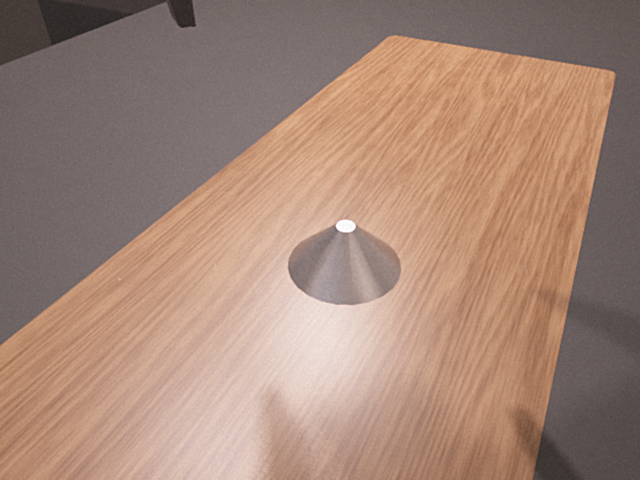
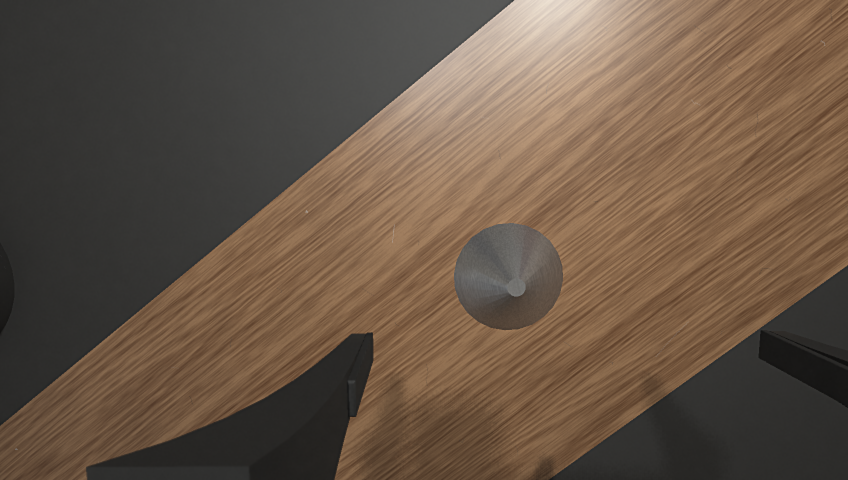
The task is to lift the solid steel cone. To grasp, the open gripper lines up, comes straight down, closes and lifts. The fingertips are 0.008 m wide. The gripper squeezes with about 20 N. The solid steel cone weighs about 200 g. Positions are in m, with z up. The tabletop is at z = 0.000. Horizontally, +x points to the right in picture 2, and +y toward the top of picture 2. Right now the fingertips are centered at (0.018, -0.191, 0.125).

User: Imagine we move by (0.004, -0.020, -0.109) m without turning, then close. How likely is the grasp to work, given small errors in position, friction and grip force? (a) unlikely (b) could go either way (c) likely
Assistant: a

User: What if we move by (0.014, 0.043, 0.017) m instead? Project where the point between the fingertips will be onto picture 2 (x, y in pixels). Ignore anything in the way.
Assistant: (649, 193)

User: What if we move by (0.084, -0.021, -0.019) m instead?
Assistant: (803, 387)

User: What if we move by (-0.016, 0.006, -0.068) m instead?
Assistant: (483, 275)

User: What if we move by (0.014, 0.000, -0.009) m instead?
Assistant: (603, 334)

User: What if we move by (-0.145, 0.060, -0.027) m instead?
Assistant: (104, 139)

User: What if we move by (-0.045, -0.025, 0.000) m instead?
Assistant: (407, 426)

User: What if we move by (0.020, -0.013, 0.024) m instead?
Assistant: (675, 430)
